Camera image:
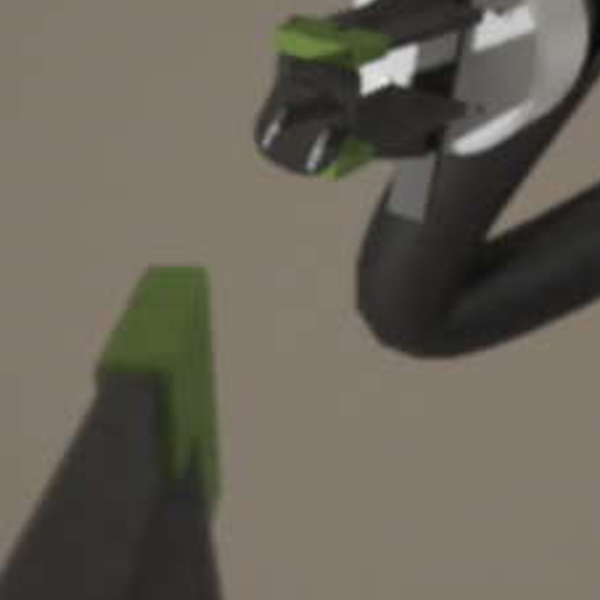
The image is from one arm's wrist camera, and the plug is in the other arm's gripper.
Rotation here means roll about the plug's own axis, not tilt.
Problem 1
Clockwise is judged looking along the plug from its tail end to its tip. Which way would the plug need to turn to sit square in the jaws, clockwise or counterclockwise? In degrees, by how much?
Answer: clockwise, 17°
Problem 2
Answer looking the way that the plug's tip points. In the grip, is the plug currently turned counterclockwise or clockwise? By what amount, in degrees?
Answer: counterclockwise, 17°
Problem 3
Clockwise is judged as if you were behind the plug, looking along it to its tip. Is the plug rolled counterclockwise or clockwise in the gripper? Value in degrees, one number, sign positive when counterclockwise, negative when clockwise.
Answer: 17
